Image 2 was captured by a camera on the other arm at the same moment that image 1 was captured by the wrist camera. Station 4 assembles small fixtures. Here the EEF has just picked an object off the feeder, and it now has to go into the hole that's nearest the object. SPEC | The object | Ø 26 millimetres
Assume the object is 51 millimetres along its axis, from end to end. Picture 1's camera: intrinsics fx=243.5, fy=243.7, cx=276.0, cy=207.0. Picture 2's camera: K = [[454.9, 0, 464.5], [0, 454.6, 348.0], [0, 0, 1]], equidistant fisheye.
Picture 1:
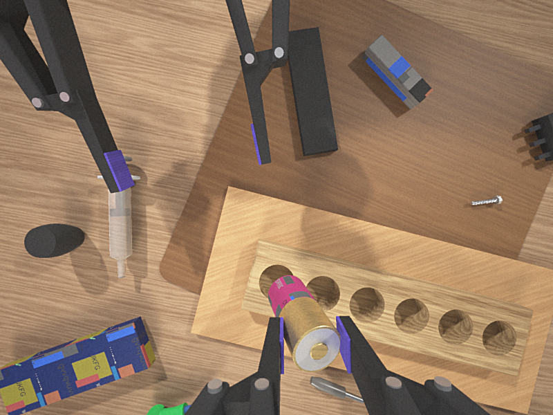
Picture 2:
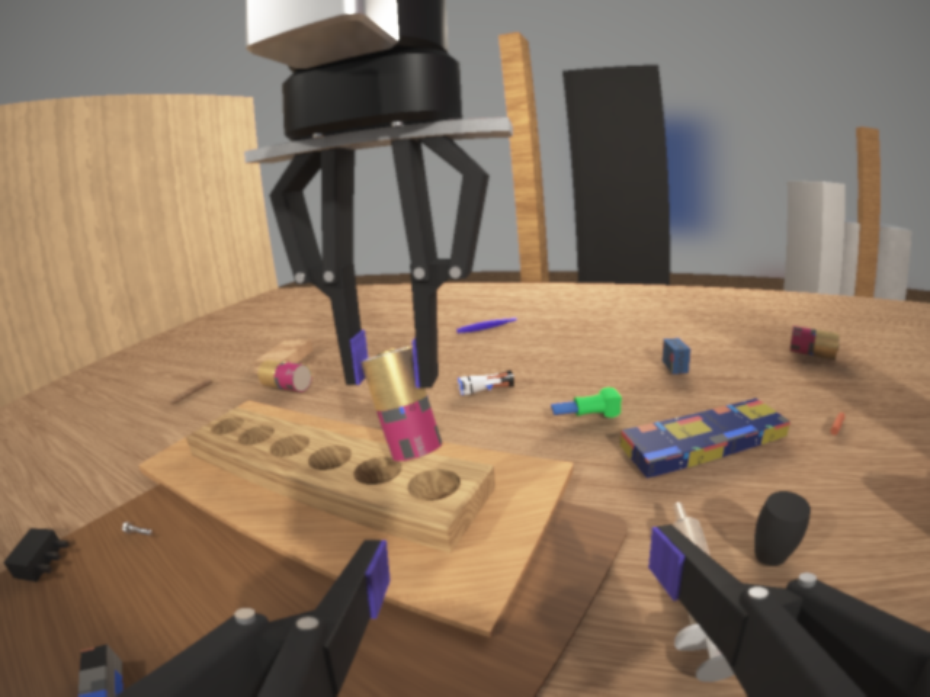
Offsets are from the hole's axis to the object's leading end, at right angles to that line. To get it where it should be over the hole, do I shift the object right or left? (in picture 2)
right

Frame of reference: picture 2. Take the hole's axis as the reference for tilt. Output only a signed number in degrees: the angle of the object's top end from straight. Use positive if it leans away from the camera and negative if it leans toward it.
17

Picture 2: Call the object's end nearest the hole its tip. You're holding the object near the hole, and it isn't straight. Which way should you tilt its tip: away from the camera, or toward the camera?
away

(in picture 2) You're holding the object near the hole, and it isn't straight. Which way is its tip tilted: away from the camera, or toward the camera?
toward

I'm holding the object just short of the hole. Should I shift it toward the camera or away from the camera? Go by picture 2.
I should shift it toward the camera.

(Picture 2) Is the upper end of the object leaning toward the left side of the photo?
Yes

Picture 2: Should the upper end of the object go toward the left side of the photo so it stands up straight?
No
